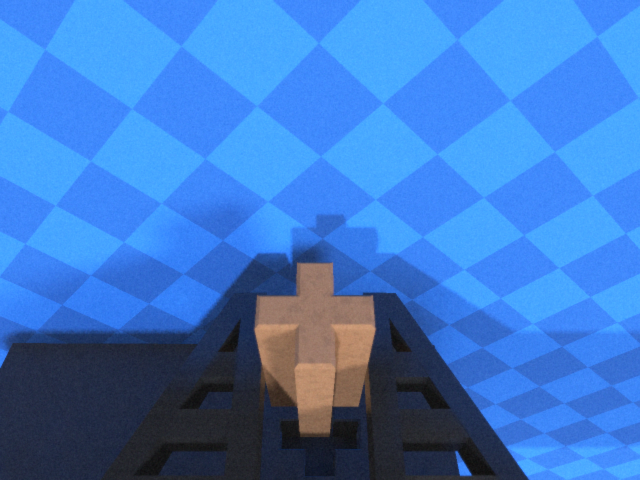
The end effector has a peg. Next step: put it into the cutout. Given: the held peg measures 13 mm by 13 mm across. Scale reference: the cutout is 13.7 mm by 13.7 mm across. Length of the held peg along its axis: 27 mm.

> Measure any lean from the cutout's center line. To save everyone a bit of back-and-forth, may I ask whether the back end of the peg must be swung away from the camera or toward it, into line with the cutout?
Away
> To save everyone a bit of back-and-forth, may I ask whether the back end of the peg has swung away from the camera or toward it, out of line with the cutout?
Toward
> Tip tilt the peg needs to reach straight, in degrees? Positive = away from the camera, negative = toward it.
-9°
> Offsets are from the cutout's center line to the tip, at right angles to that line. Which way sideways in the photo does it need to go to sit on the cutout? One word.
right
